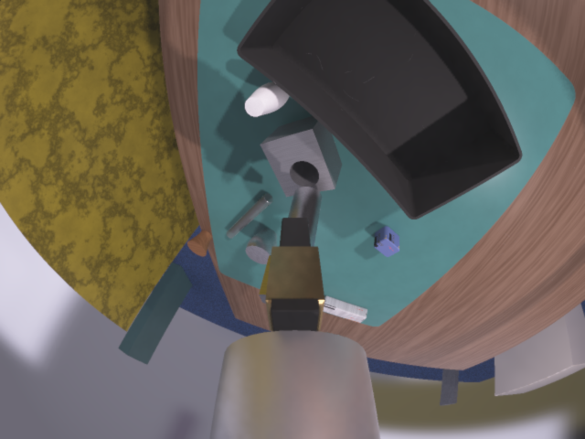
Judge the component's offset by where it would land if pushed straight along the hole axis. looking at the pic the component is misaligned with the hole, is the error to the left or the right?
to the right
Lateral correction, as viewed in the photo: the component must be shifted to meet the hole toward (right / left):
Left
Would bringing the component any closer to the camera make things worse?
No
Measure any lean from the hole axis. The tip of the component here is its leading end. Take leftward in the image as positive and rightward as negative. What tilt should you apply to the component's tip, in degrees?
-10°
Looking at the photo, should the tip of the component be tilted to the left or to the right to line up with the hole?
To the right.
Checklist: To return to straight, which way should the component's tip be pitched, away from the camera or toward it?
The tip should be pitched 9° away from the camera.
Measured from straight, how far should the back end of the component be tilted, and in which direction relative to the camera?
9°, toward the camera
